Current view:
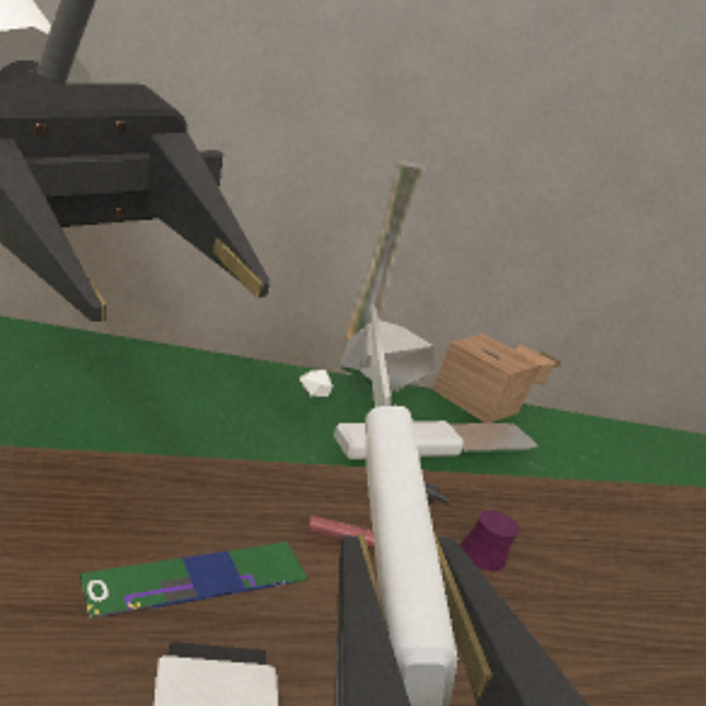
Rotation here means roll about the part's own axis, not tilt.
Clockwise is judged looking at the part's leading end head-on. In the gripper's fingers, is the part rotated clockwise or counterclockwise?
Clockwise
